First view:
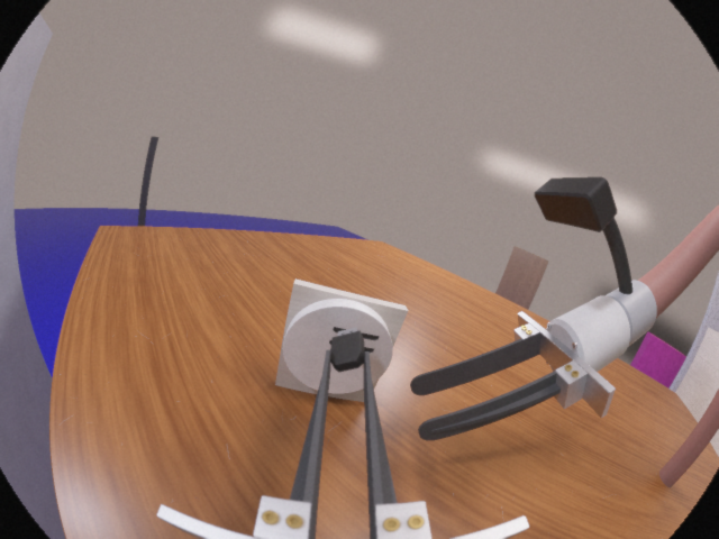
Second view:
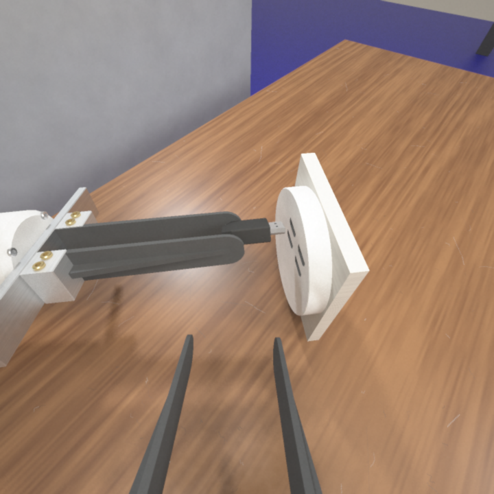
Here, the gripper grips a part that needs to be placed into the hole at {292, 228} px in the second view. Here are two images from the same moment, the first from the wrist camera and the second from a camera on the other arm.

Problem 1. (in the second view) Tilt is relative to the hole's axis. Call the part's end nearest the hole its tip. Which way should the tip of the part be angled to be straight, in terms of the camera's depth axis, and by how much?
Away from the camera, 4°

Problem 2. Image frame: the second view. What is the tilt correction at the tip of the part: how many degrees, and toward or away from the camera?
4° away from the camera

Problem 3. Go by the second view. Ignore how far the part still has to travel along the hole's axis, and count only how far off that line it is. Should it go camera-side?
No.

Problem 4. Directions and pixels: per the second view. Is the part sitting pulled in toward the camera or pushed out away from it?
Pulled in toward the camera, 5.8 mm.

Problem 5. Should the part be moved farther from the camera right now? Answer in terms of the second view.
Yes
